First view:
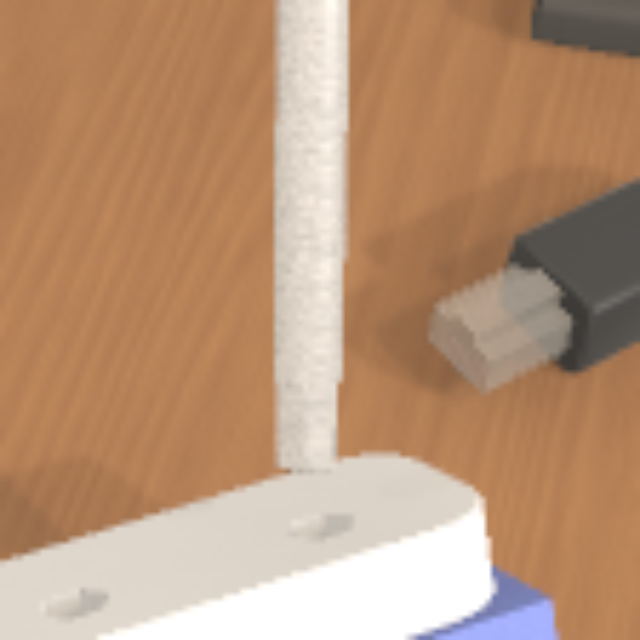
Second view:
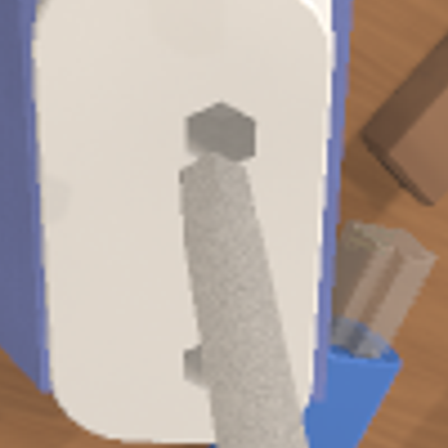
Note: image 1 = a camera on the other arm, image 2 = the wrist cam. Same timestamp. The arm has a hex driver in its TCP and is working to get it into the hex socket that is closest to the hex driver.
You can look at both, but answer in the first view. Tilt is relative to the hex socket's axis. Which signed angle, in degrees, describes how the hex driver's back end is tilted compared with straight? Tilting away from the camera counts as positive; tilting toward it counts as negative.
-3°
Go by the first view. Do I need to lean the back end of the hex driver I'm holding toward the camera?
No.
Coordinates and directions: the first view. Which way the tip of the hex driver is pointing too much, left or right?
It points too much to the left.
